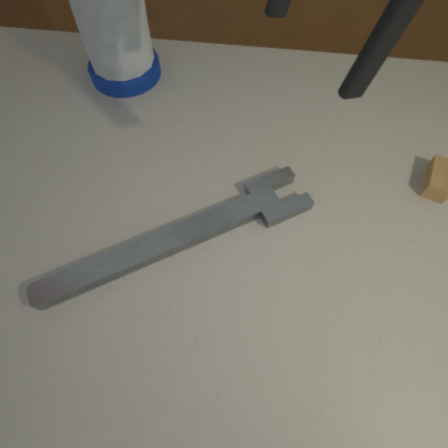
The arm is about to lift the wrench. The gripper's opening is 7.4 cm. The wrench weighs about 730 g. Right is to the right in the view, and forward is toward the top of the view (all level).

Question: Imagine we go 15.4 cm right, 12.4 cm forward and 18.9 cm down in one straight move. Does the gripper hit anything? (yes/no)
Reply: yes
